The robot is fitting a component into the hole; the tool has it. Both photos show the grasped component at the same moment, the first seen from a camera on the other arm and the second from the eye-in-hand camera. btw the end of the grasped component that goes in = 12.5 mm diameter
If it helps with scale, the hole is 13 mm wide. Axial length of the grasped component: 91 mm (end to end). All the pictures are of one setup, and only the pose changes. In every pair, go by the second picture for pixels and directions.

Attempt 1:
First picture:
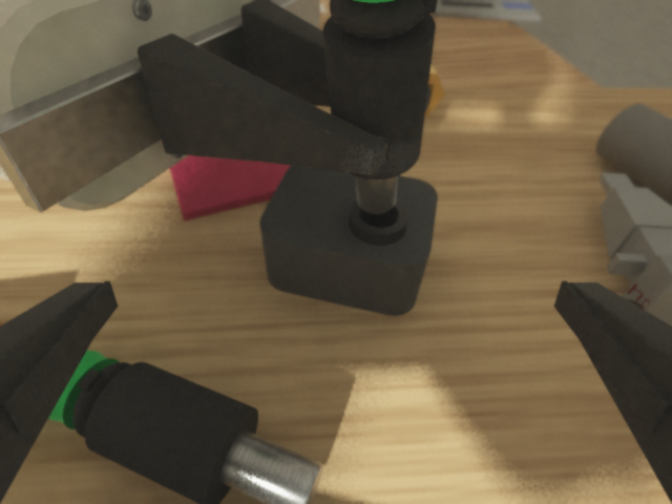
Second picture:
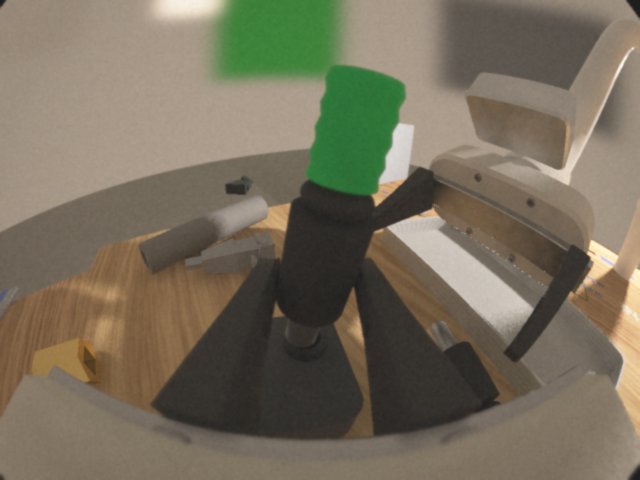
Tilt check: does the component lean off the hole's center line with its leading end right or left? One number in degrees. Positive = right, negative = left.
-9
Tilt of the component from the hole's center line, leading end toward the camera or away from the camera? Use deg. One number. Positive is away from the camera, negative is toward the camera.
+2
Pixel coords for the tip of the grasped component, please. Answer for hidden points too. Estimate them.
(300,335)
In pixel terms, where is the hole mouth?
(305,336)
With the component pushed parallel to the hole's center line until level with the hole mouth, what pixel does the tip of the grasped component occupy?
(300,340)
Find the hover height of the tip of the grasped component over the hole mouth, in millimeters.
3.5 mm

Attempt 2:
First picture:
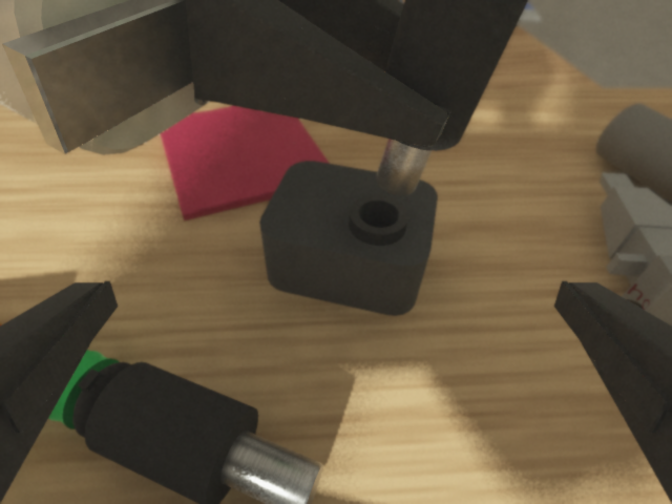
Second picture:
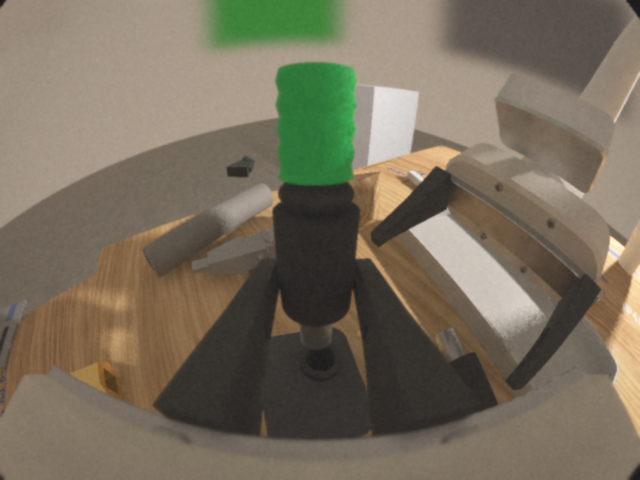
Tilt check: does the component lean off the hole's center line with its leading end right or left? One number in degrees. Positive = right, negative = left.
+1
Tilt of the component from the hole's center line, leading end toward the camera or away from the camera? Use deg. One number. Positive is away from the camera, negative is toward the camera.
-9
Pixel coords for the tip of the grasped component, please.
(316,338)
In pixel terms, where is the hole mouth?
(320,357)
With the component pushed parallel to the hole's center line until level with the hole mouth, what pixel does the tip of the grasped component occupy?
(315,351)
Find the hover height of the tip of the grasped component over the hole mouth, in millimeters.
12.5 mm

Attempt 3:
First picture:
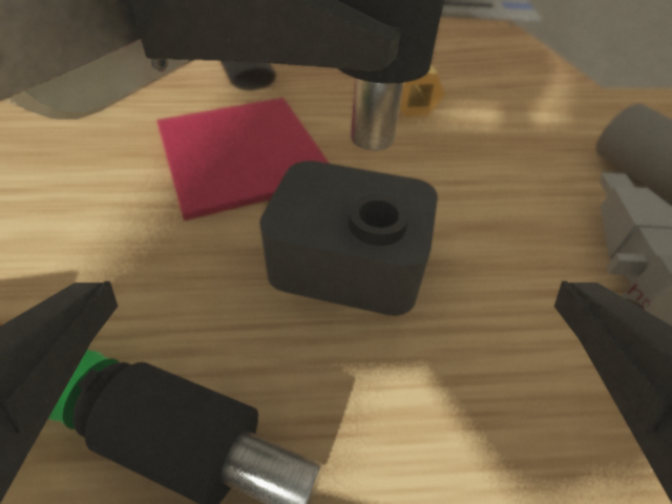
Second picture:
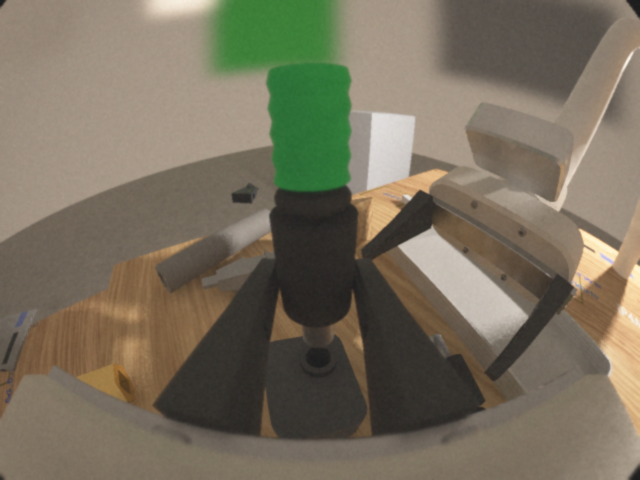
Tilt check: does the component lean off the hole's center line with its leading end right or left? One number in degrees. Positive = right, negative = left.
+2
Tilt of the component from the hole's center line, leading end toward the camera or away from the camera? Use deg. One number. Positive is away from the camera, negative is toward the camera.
0
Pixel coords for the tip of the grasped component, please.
(318,335)
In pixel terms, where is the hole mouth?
(318,356)
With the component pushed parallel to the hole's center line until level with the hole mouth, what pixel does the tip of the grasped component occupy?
(317,365)
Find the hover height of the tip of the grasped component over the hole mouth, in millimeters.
25.7 mm

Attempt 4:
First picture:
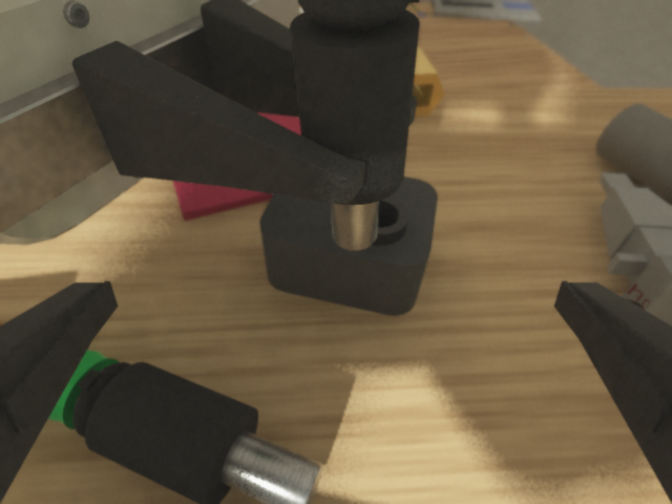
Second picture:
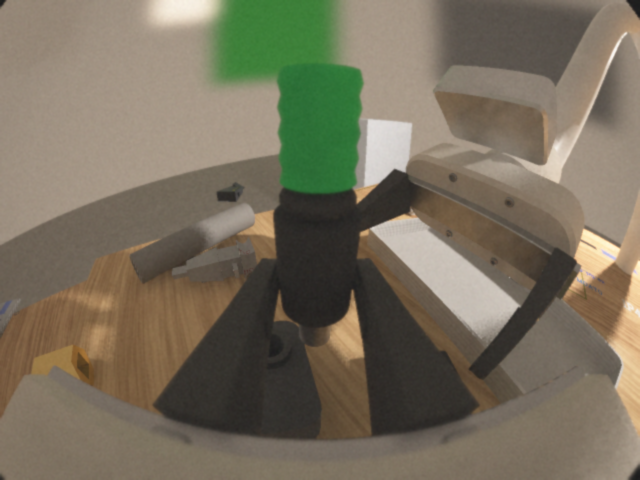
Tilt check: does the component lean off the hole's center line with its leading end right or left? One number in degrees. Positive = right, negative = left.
0
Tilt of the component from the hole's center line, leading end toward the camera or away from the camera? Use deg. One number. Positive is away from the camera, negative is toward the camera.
+4
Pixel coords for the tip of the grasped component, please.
(314,335)
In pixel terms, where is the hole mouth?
(269,345)
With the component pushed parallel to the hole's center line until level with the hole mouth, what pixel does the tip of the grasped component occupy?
(314,345)
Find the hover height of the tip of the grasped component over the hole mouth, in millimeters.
7.6 mm

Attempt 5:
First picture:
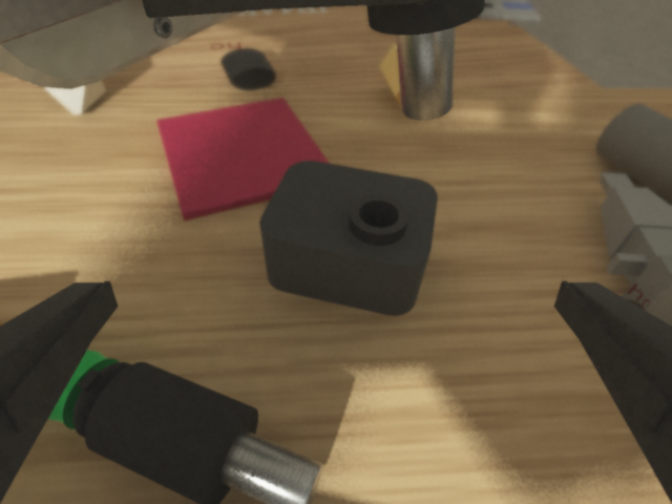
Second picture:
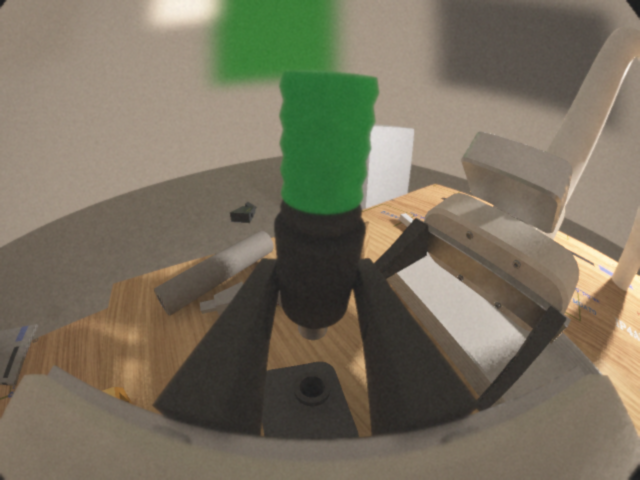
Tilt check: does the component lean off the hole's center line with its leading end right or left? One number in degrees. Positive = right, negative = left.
-2
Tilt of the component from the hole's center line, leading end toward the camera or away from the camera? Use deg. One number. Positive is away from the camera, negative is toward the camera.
+12
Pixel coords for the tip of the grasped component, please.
(312,327)
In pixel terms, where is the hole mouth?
(312,386)
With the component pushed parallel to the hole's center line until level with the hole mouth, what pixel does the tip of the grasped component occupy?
(313,373)
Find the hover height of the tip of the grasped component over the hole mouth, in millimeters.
39.1 mm

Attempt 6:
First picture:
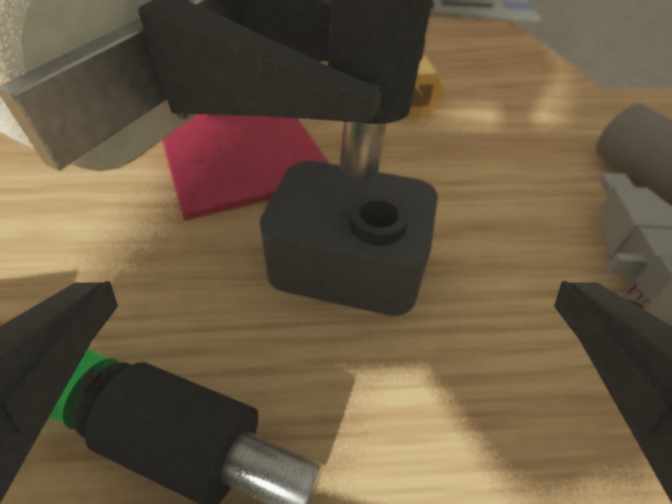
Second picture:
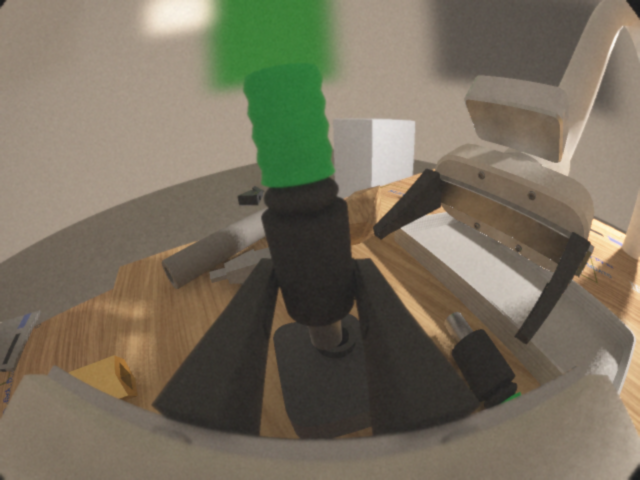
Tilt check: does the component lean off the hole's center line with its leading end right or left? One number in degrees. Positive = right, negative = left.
+5
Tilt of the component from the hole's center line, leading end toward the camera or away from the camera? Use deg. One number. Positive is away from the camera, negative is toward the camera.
0
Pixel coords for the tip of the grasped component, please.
(326,338)
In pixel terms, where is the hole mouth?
(335,335)
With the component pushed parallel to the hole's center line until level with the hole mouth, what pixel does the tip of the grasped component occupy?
(327,353)
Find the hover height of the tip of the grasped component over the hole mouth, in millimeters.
11.1 mm
